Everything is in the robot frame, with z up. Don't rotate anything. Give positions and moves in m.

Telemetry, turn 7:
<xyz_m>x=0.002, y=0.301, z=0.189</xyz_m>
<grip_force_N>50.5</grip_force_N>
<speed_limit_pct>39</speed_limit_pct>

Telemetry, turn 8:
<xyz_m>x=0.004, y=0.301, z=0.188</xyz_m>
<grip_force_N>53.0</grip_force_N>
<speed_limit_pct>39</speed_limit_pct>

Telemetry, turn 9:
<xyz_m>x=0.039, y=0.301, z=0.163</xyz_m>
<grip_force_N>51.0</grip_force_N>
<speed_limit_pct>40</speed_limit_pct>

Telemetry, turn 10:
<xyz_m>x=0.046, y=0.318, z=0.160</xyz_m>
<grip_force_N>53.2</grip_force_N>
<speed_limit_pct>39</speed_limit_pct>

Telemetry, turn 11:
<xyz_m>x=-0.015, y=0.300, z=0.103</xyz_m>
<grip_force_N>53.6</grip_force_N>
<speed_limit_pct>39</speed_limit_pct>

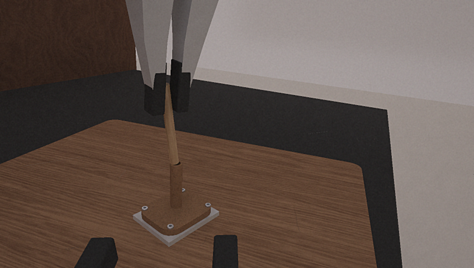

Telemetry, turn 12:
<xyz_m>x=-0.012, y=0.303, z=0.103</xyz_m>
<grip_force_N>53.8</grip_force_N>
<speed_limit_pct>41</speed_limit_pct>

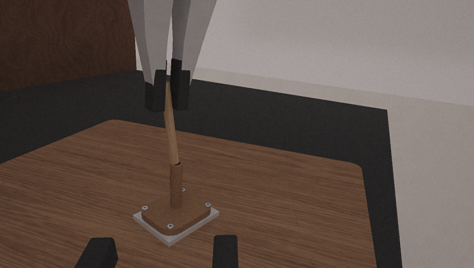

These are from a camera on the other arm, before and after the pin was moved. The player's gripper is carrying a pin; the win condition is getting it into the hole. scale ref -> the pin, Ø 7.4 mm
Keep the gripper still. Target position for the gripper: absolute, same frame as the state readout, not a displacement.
x=-0.012, y=0.303, z=0.103

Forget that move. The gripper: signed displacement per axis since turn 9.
x=-0.051, y=0.002, z=-0.060
